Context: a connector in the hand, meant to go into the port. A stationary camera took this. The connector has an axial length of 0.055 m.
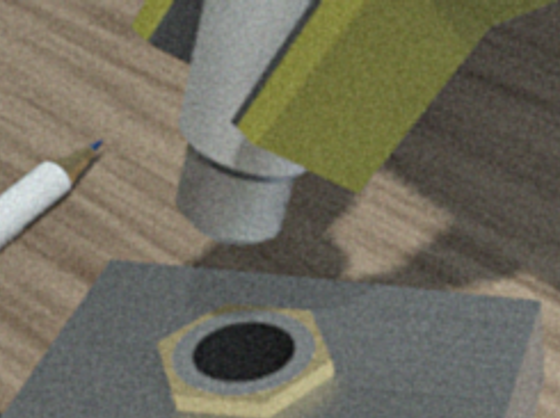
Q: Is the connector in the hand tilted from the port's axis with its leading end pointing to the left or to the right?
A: left
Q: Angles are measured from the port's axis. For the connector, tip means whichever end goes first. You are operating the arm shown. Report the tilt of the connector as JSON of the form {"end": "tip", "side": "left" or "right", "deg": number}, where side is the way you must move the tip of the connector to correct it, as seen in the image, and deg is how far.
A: {"end": "tip", "side": "right", "deg": 22}
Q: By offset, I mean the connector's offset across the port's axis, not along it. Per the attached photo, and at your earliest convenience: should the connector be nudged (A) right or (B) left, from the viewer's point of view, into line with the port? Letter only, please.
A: B
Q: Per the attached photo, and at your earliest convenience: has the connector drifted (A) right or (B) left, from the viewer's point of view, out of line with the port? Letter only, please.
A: A
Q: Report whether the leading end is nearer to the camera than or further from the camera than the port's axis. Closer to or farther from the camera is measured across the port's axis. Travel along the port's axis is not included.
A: further
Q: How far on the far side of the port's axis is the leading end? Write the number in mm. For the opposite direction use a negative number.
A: 3.8
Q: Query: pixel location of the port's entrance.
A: (244, 351)
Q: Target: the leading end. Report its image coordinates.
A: (225, 224)
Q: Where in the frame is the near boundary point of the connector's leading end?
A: (229, 244)
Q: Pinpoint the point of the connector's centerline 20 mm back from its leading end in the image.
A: (256, 101)
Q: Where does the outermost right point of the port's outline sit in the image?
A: (295, 343)
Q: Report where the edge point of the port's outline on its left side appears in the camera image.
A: (192, 360)
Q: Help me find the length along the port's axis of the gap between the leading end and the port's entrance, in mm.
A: 19.9
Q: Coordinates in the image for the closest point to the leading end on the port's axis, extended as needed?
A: (219, 239)
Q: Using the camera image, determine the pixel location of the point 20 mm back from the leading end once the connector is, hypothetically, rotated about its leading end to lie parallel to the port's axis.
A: (198, 96)
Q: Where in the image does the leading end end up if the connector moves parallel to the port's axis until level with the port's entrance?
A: (249, 335)
